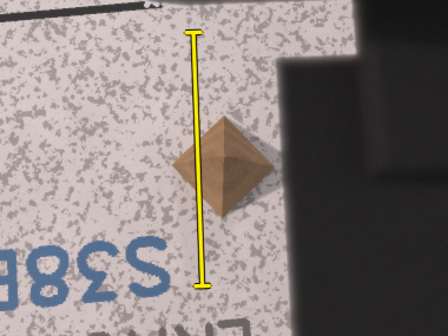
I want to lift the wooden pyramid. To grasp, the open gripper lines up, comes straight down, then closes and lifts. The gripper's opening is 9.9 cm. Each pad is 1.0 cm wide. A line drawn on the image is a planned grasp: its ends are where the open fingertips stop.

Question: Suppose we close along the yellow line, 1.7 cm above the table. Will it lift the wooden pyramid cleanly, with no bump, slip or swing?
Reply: No
